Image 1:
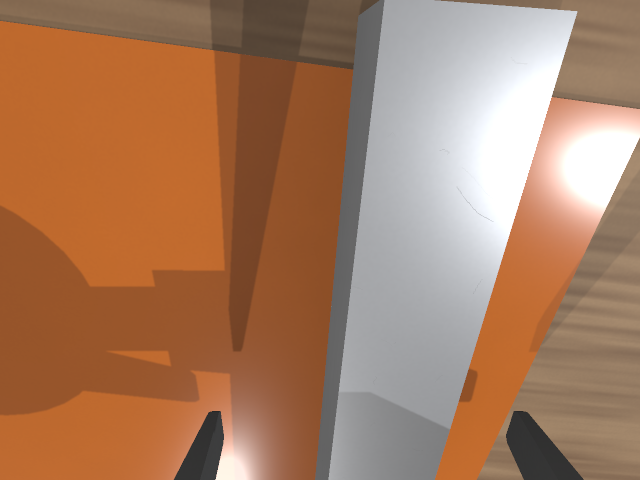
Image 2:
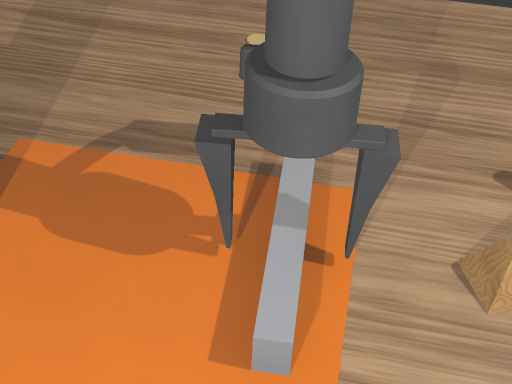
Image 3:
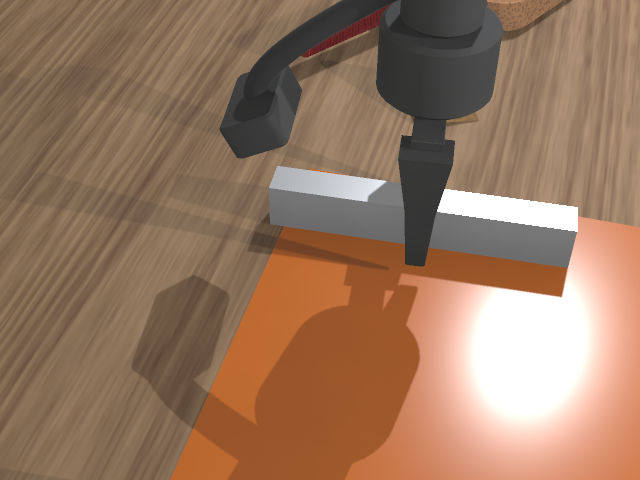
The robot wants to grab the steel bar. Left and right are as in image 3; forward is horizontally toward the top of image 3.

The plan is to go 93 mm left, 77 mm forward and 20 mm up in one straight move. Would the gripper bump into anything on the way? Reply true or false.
true
